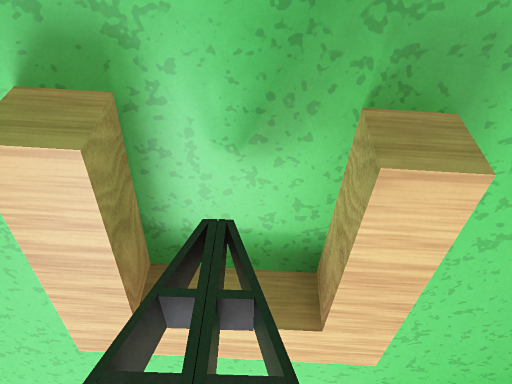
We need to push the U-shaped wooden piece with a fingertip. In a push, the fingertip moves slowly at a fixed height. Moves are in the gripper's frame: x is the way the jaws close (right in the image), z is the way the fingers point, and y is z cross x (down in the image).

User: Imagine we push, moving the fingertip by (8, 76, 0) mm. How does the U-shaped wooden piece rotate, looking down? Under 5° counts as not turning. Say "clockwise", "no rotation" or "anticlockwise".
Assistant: no rotation

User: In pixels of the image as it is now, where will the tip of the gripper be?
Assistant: (248, 360)

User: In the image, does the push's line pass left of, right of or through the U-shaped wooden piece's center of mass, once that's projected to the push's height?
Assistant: Through it

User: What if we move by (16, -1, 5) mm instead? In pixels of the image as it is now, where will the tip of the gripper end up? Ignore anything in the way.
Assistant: (281, 216)

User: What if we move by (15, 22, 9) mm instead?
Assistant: (274, 255)

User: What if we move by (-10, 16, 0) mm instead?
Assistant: (184, 266)
